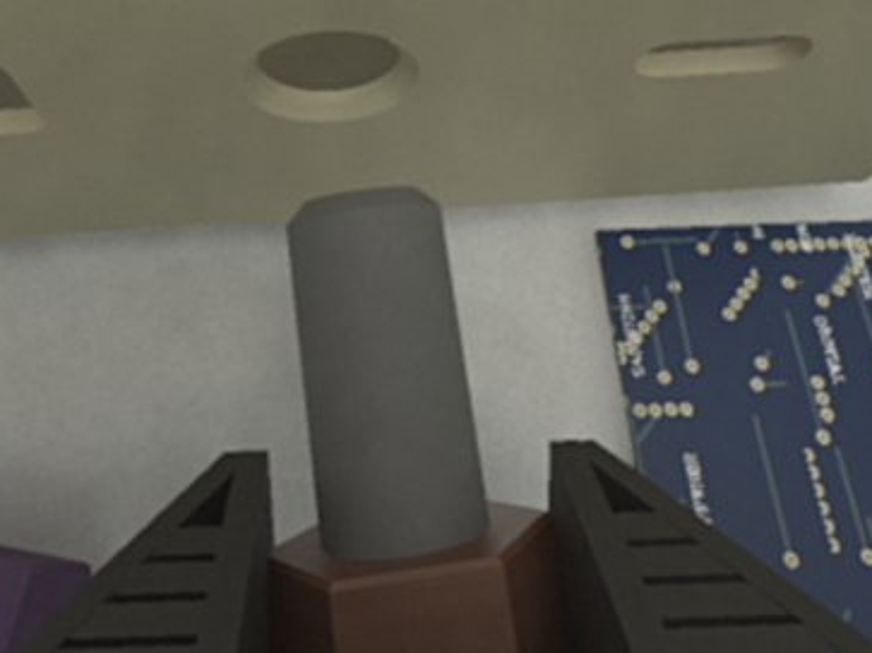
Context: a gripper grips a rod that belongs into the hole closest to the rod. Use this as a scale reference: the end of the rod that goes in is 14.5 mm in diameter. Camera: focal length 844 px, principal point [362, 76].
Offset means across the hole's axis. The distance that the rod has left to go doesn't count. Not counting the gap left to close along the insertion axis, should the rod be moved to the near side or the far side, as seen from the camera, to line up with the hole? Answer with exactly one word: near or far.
near

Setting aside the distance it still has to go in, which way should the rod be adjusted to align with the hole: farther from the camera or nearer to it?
Nearer

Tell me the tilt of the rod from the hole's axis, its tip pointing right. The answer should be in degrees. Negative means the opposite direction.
-4

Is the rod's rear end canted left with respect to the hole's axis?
No

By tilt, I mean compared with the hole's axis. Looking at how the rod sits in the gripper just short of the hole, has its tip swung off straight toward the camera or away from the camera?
Its tip has swung 15° toward the camera.

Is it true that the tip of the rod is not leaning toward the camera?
No
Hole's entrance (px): [330, 80]
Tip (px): [360, 197]
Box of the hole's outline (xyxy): [255, 40, 403, 115]
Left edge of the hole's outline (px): [255, 85]
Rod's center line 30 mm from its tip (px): [407, 549]
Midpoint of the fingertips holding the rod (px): [410, 521]
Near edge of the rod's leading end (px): [362, 189]
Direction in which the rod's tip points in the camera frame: [-0.13, -0.96, 0.26]
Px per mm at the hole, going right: 10.1
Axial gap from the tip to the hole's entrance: 11.9 mm
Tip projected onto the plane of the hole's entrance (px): [353, 86]
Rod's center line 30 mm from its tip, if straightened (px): [386, 566]
